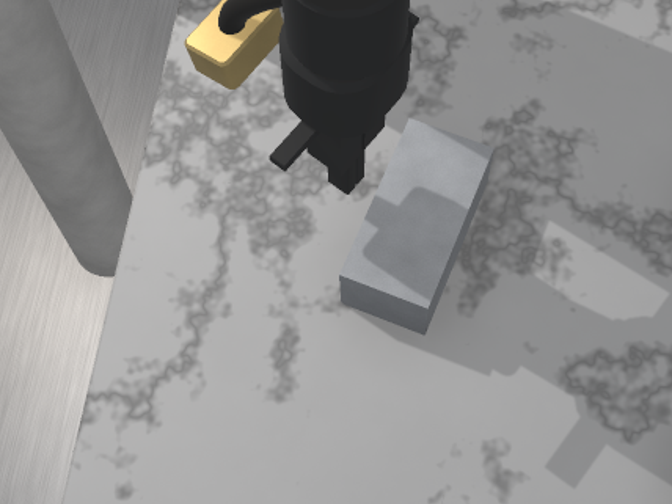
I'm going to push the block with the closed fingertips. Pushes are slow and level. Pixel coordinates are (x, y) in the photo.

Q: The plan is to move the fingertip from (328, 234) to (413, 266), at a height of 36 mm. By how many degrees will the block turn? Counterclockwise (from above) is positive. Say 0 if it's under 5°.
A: 35
